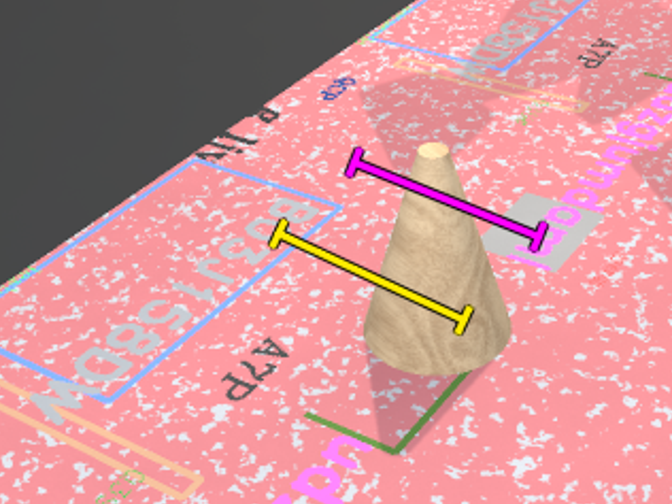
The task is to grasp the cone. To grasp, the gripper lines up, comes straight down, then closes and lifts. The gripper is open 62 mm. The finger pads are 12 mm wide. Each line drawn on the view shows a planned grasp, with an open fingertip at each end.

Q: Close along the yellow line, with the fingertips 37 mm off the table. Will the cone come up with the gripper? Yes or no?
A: No
